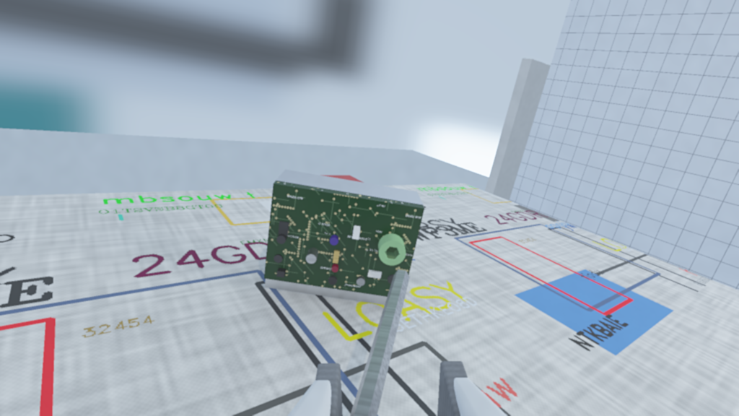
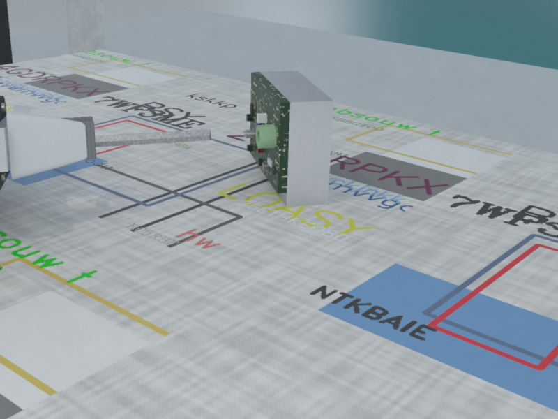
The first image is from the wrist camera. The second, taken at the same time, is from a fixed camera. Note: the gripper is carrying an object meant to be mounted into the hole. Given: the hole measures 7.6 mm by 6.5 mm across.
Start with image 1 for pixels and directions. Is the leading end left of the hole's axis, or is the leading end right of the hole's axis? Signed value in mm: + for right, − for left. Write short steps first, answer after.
Leading end at (401, 275), hole at (392, 253)
Gap along the axis ≈ 28.3 mm
Pushed straight in, it lands at (396, 248)
Its miss has a component of 5.2 px right
Scale that way ≈ 1.97 px/mm
Offset = 5.2 / 1.97 = 2.6 mm
Final answer: 2.6
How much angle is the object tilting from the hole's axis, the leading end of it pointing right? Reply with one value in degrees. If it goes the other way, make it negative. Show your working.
Leading end at (401, 275)
50 mm back along its center line: (379, 358)
If it were straight, that would be at (416, 354)
The difference has a component of 37.8 px left
At about 3.22 px/mm, that's 37.8 / 3.22 = 11.7 mm
Its rear end leans asin(11.7 / 50) = 14° that way, so its leading end points right
Final answer: 14
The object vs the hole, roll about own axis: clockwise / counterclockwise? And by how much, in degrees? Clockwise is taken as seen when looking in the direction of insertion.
Counterclockwise, 11°
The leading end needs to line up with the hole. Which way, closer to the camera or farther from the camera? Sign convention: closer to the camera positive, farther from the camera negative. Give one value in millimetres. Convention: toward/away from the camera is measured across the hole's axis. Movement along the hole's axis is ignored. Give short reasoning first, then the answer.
Image 1: leading end at (401, 275), hole at (392, 253)
Image 2: leading end at (210, 134), hole at (258, 136)
Let g be the gap along the axis, d the offset away from image 1's camera, and s the offset to the right in image 1
s ≈ 2.7 mm
In image 1 it looks 10.2 mm out along the axis: 0.43 g + 0.9 d - 0.01 s = 10.2
In image 2 it looks 27.0 mm out along the axis: 0.98 g - 0.01 d - 0.22 s = 27.0
Solving: g = 28.1 mm, d = -2.1 mm
Final answer: -2.1
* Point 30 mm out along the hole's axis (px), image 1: (396, 283)
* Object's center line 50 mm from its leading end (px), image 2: (123, 139)
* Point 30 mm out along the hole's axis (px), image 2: (207, 139)
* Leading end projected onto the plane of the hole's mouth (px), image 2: (259, 132)
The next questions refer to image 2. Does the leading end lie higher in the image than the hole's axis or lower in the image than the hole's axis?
Higher
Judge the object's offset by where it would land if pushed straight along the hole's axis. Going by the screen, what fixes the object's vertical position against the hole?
Bring it lower
